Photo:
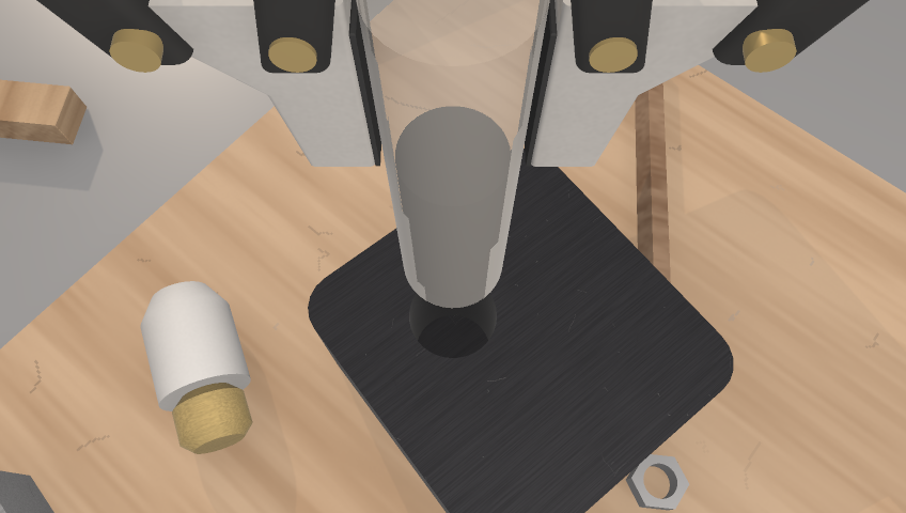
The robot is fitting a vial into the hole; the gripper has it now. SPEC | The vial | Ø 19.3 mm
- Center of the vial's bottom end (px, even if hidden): [453, 262]
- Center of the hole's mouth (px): [452, 315]
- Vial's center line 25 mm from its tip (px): [452, 205]
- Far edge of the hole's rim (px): [452, 274]
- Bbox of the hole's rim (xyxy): [409, 274, 496, 357]
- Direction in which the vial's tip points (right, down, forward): [0.00, 0.39, 0.92]
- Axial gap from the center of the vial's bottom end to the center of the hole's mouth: 31.1 mm
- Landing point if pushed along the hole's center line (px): [453, 312]
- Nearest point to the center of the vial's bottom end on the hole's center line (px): [452, 266]
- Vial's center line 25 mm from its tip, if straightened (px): [453, 205]

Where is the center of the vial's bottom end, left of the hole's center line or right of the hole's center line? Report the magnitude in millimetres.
0.0 mm

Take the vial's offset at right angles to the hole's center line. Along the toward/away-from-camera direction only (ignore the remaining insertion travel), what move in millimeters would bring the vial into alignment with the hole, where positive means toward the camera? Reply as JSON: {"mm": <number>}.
{"mm": 0.7}

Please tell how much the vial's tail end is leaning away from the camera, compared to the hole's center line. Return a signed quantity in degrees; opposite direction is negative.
0

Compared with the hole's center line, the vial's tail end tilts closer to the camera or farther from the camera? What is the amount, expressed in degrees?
0 deg
